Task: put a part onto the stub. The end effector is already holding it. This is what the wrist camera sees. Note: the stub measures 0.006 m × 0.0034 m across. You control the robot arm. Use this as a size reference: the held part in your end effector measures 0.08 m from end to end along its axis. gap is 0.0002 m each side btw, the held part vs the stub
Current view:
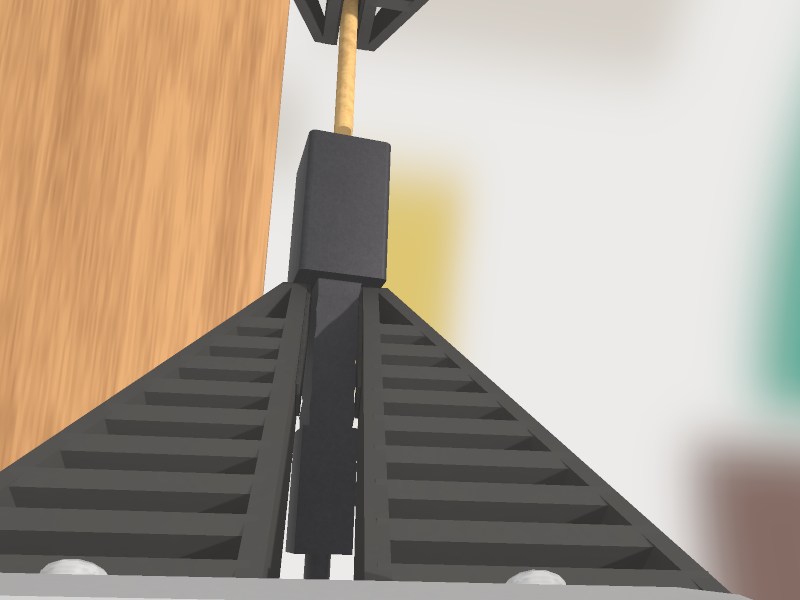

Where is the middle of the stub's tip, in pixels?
[343, 135]

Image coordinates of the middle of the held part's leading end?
[341, 159]

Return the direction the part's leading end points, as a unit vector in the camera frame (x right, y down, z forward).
[0.03, -0.95, 0.33]

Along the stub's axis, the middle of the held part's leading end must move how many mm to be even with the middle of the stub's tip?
7.2 mm

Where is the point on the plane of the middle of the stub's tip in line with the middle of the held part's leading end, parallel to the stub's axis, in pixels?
[343, 128]

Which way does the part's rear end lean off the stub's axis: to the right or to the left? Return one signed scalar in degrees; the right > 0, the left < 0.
-1

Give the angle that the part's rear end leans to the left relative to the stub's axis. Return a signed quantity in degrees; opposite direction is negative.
+1

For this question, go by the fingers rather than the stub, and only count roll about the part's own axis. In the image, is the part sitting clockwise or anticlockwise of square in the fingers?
clockwise

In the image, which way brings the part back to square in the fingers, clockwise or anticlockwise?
anticlockwise

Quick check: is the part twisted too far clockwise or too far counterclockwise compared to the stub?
clockwise

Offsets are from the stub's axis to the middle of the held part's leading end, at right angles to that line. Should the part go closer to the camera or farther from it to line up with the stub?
Farther

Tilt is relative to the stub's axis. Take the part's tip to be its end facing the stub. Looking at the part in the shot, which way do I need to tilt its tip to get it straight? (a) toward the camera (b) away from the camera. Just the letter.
b

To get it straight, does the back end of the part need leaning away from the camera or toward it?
Toward the camera
